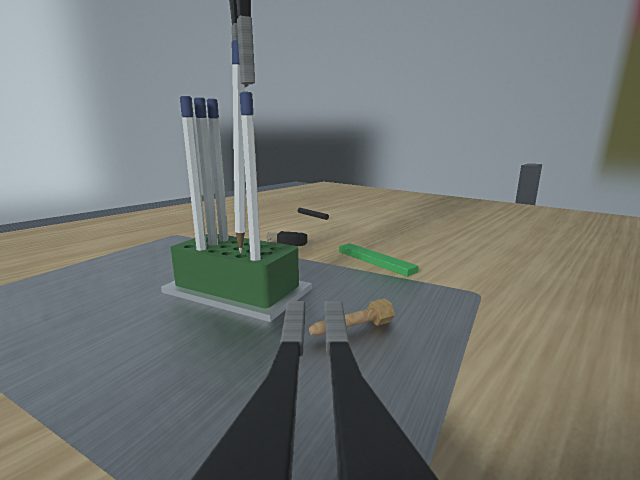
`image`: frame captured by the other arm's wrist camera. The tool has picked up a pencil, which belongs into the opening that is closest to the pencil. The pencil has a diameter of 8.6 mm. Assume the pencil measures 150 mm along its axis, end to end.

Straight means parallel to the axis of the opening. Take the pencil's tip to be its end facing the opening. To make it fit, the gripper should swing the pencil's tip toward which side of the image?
Right
